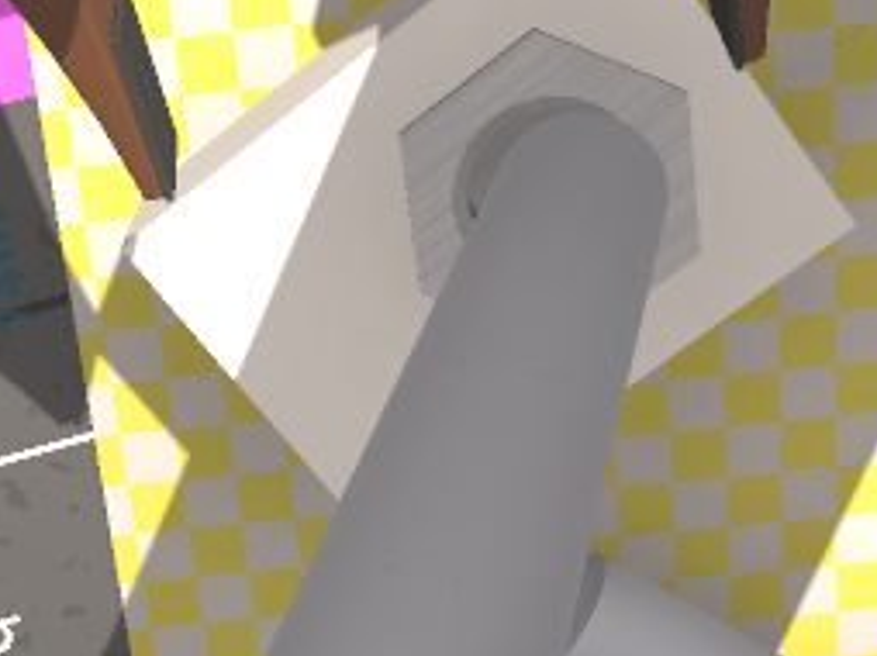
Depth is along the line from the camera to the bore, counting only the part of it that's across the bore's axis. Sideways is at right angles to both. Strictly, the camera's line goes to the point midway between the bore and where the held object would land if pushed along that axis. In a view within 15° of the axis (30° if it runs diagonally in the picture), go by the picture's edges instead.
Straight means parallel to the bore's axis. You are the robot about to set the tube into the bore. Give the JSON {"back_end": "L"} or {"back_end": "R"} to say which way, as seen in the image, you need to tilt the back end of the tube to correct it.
{"back_end": "R"}
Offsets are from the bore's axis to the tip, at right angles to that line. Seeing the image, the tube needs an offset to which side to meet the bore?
The left
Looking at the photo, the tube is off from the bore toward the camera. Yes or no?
Yes
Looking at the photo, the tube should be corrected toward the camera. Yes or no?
No
